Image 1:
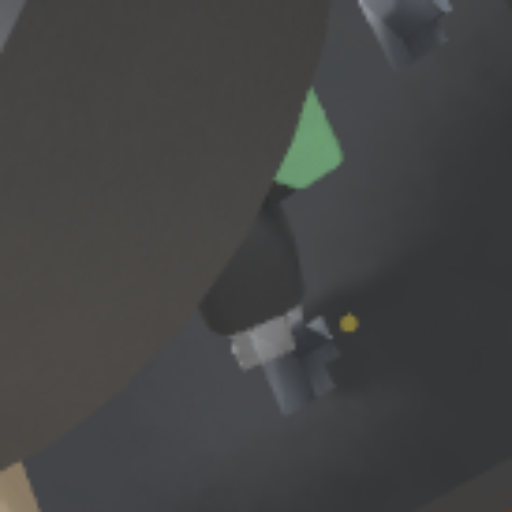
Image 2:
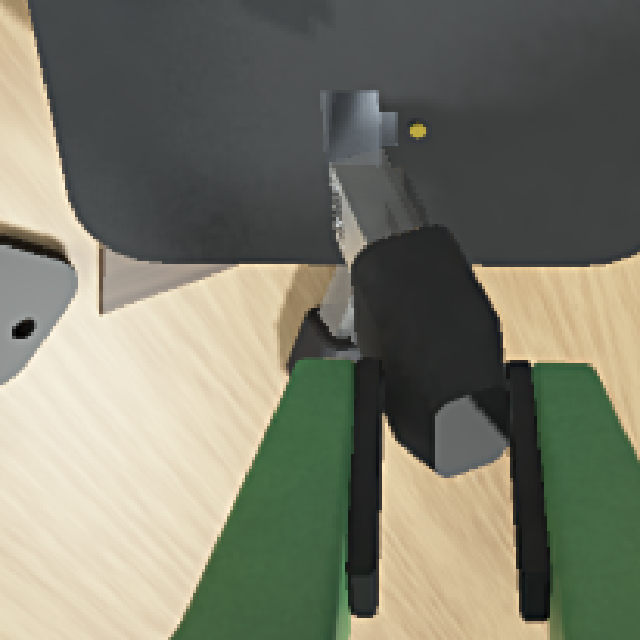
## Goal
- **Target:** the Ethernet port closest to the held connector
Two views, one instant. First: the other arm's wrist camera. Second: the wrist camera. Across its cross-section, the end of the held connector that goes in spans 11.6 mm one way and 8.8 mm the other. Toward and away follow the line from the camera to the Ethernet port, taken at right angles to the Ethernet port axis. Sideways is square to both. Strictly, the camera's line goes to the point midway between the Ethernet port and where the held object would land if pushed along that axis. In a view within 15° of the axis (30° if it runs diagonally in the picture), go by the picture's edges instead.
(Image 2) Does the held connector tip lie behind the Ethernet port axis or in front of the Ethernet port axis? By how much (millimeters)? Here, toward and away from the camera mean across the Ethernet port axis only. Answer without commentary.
2 mm in front
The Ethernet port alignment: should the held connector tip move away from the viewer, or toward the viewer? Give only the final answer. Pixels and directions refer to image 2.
away
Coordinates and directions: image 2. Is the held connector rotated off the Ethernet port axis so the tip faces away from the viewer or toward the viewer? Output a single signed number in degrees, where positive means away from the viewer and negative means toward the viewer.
2.9
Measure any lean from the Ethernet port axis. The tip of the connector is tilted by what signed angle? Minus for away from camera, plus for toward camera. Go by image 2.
-2.9°
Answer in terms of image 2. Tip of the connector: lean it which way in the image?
Right
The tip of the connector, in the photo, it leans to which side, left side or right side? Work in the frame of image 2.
left
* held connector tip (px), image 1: x=251, y=319
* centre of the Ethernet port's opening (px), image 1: x=290, y=359
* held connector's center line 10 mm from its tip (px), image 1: x=241, y=282
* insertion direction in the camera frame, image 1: [0.55, 0.20, 0.81]
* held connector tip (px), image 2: x=358, y=191
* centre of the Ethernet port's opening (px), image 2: x=351, y=129
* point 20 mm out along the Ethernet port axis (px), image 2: x=341, y=250
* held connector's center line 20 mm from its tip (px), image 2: x=420, y=322
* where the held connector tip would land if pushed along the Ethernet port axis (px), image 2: x=363, y=120
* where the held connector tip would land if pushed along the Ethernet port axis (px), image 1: x=296, y=342
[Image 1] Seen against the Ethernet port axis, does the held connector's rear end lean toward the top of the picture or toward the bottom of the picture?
up
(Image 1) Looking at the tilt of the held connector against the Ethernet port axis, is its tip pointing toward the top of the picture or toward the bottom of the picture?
down
